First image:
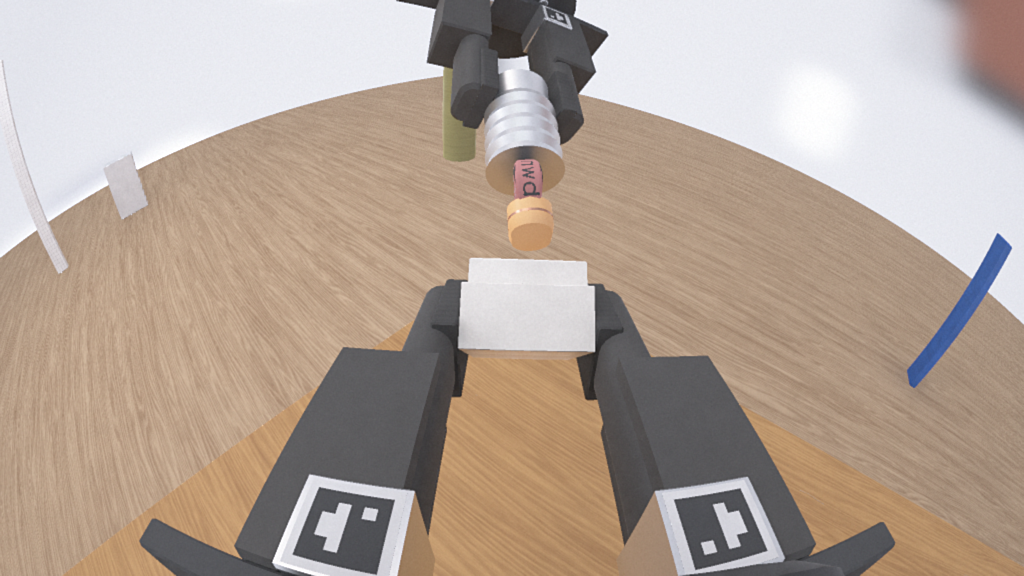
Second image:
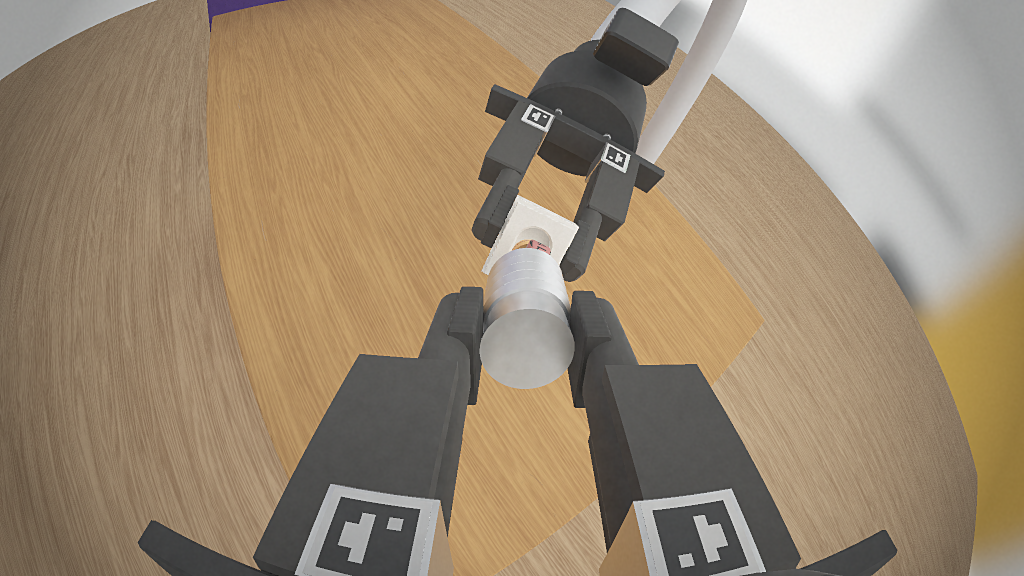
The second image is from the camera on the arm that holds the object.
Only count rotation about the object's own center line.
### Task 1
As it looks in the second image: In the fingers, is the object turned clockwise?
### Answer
yes
